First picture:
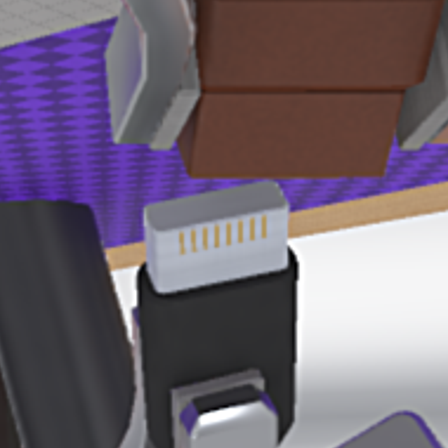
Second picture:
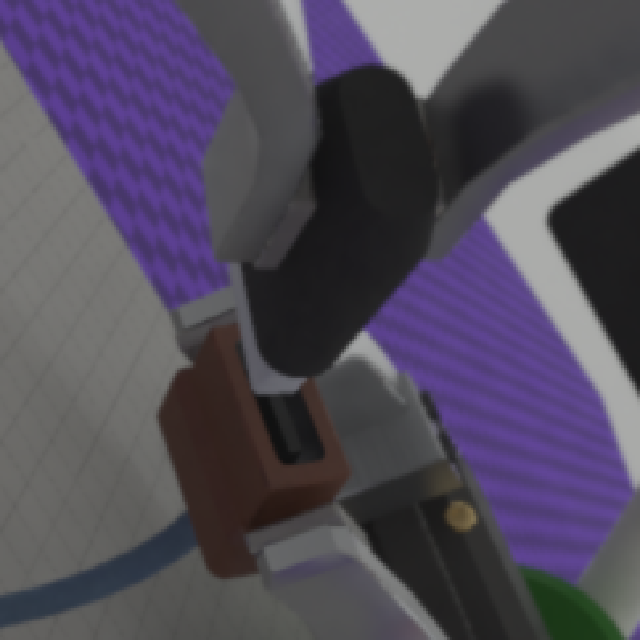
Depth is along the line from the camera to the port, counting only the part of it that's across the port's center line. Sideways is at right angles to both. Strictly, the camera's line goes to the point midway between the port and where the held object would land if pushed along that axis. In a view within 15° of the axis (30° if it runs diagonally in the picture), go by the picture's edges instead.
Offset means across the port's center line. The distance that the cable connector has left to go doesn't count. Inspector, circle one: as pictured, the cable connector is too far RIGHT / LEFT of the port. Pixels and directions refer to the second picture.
Left
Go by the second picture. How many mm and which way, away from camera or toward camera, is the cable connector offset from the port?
1 mm away from the camera.
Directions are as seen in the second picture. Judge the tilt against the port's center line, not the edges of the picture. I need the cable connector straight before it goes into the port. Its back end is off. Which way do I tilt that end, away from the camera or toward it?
Away from the camera.
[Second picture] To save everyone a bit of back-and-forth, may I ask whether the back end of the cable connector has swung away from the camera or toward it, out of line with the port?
Toward
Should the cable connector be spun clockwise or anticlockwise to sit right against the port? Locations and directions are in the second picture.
anticlockwise
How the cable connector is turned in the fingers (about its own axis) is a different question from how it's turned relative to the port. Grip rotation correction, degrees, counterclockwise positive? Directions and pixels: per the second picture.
-3°
